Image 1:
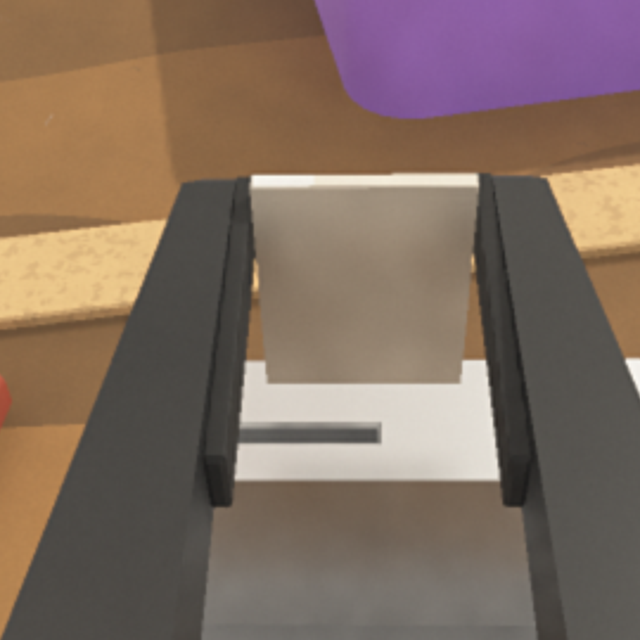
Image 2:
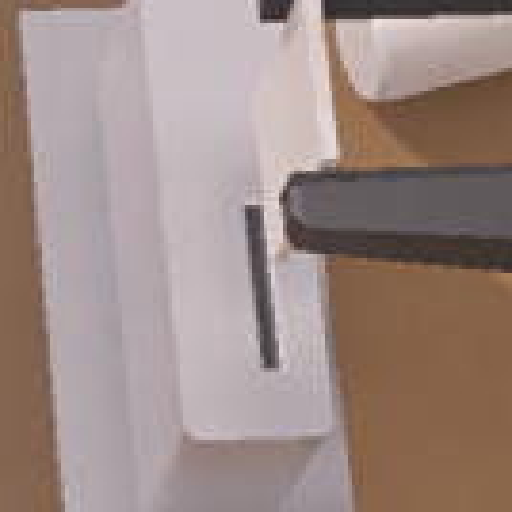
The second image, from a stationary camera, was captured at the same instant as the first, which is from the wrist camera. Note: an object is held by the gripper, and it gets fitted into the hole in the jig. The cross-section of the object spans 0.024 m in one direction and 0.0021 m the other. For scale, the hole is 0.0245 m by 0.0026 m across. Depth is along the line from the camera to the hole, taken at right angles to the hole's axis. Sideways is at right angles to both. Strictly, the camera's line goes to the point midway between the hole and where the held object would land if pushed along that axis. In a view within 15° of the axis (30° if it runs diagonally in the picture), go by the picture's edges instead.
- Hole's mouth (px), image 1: [284, 433]
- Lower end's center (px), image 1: [363, 378]
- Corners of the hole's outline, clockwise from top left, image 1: [192, 425], [377, 425], [377, 440], [190, 441]
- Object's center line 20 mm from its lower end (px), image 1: [363, 262]
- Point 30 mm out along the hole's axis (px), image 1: [270, 268]
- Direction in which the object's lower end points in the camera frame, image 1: [0.03, 0.74, 0.67]
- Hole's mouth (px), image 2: [263, 285]
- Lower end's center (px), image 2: [269, 181]
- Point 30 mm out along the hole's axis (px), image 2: [310, 191]
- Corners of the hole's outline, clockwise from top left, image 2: [244, 203], [263, 202], [282, 368], [263, 369]
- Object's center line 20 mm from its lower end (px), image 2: [300, 114]
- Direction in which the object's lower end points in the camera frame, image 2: [0.00, 0.34, 0.94]
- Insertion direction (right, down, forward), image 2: [0.01, 0.33, 0.94]
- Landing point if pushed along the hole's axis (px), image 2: [253, 214]
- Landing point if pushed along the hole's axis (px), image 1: [363, 431]
